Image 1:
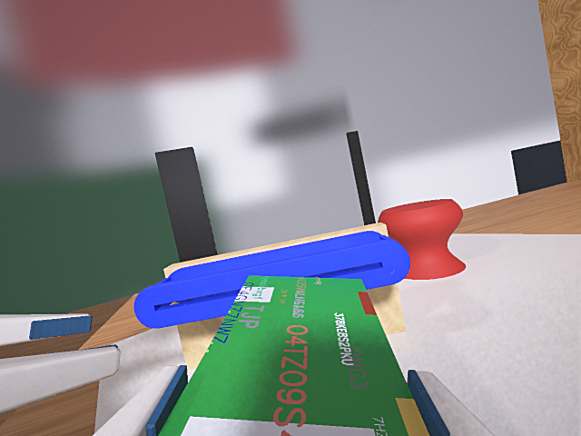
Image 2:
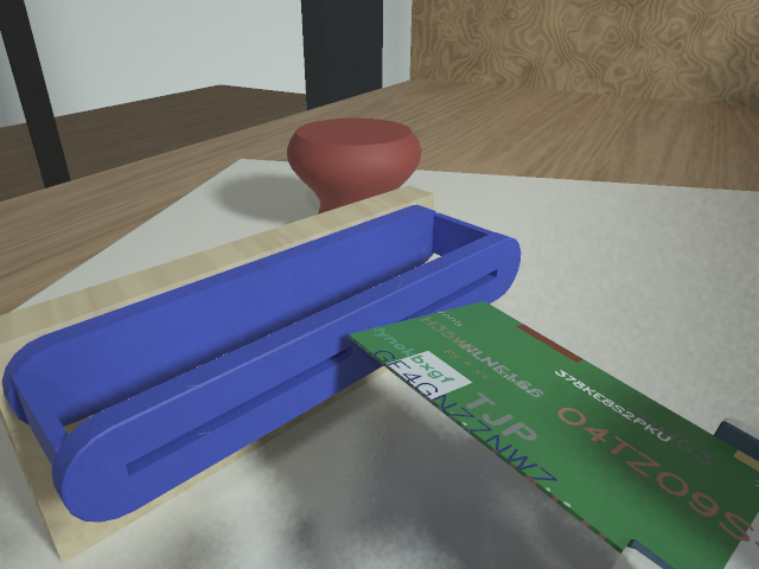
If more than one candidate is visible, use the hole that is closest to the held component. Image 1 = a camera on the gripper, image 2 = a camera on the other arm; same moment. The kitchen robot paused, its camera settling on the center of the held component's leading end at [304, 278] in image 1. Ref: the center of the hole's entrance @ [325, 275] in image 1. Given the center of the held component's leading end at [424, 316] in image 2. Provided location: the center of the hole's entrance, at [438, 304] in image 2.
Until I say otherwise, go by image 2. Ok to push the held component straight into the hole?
Not yet. Tilt the held component's back end 5° toward the top of the picture, pivoting on its tip. Turn it 12° anticlockwise, as seen from its back end. Move the held component 5 mm toward the top of the picture and 9 mm further from the camera. Then slide it straight in.
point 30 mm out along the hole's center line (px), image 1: [330, 297]
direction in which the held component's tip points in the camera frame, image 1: [0.07, -0.15, 0.99]
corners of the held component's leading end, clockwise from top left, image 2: [352, 332], [481, 301], [480, 303], [351, 336]
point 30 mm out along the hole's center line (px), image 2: [529, 349]
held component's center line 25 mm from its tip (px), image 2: [497, 365]
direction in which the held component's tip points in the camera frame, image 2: [-0.66, -0.43, 0.62]
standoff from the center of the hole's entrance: 3 mm
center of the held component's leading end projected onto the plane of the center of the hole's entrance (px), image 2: [414, 311]
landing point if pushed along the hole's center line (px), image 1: [304, 275]

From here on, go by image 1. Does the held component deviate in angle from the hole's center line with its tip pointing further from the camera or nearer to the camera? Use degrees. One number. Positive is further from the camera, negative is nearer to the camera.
-5

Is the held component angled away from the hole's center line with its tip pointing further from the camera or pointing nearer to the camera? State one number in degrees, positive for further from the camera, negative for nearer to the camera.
-5
